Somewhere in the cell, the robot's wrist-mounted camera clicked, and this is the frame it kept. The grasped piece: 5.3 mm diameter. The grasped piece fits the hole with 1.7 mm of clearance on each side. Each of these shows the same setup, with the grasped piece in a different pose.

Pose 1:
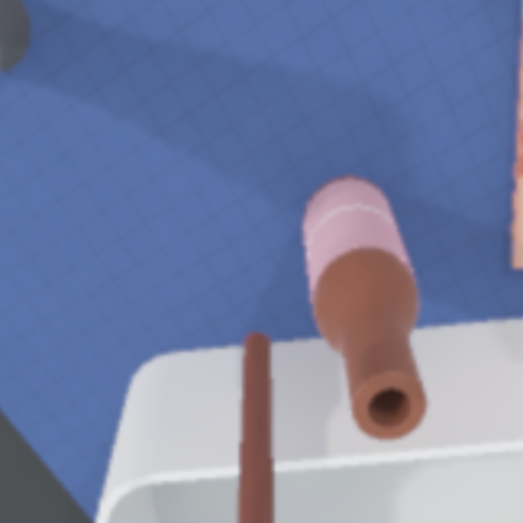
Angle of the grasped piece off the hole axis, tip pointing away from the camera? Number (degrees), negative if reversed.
0

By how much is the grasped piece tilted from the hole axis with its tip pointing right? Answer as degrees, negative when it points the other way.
0

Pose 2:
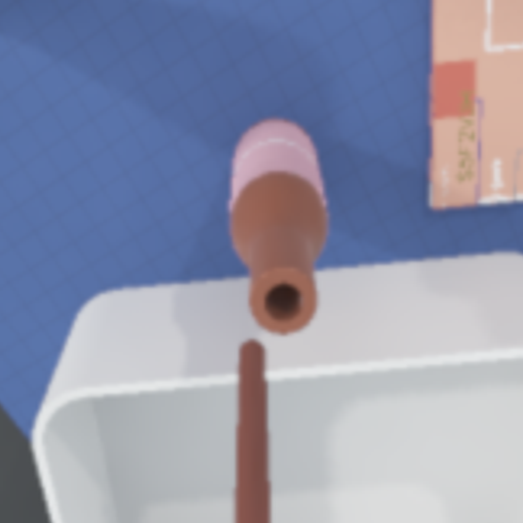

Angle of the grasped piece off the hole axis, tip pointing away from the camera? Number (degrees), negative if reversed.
0

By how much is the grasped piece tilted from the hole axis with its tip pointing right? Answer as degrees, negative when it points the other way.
0
